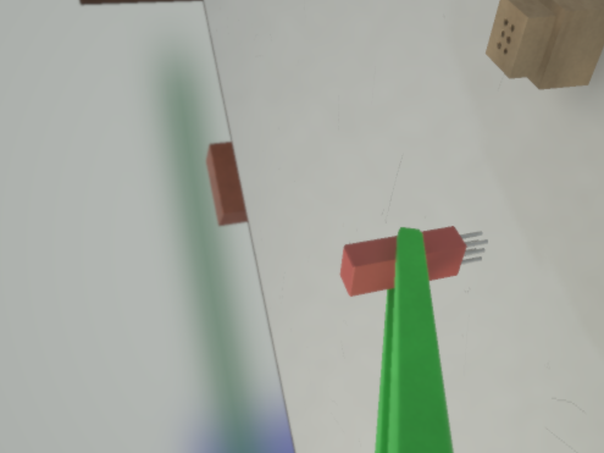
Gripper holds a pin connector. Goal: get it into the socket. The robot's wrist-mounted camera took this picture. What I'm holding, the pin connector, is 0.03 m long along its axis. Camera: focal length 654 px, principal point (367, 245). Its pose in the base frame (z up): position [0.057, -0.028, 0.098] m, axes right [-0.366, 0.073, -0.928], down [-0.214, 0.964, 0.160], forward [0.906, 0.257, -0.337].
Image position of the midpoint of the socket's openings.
(505, 36)
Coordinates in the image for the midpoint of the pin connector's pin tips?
(481, 246)
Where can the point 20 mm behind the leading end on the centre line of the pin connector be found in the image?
(393, 262)
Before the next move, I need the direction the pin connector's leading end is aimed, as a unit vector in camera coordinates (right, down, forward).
[0.93, -0.16, 0.32]
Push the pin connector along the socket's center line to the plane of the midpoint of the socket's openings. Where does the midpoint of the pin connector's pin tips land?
(520, 238)
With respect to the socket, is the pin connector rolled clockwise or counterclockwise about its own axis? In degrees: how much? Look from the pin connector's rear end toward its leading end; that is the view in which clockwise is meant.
1° clockwise
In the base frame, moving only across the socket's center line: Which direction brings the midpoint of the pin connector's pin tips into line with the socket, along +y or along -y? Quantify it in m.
0.0419 m -y
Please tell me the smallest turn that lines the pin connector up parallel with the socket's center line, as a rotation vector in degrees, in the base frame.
[0, -1, 0]
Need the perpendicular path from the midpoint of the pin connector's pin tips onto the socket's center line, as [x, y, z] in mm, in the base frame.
[4.4, -41.9, 0.0]
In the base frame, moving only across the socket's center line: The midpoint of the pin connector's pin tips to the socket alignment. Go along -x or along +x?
+x
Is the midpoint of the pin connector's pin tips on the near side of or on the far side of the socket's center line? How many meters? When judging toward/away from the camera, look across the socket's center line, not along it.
0.0013 m to the far side
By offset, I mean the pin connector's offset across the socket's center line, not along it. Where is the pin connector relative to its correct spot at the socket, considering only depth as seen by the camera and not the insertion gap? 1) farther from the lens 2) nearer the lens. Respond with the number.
1
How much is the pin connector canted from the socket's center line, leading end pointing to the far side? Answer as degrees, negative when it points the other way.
-1
